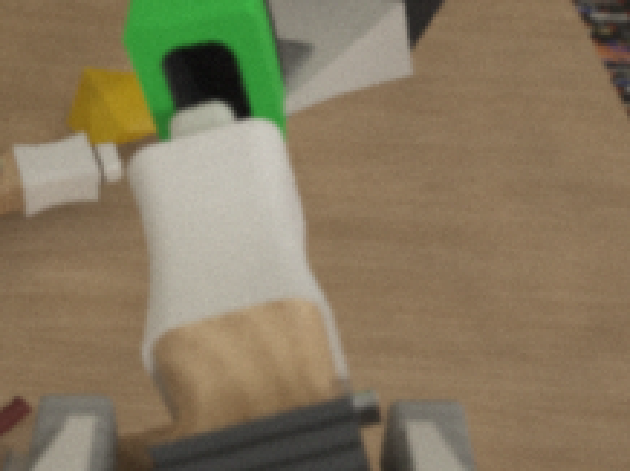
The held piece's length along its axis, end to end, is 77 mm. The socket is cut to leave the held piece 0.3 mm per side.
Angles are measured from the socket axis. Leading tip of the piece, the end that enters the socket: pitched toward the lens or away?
Away

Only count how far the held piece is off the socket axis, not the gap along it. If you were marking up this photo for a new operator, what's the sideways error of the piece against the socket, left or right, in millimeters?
Right, 0.9 mm

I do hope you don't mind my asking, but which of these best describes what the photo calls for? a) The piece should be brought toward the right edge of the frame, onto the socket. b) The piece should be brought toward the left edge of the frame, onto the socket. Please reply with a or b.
b

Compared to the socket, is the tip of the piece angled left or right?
Left.

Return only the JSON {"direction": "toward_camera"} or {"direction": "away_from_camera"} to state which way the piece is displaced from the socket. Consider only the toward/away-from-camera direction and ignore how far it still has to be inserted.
{"direction": "away_from_camera"}

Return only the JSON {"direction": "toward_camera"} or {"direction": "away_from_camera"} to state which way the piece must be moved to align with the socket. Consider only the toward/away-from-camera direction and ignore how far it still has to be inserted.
{"direction": "toward_camera"}
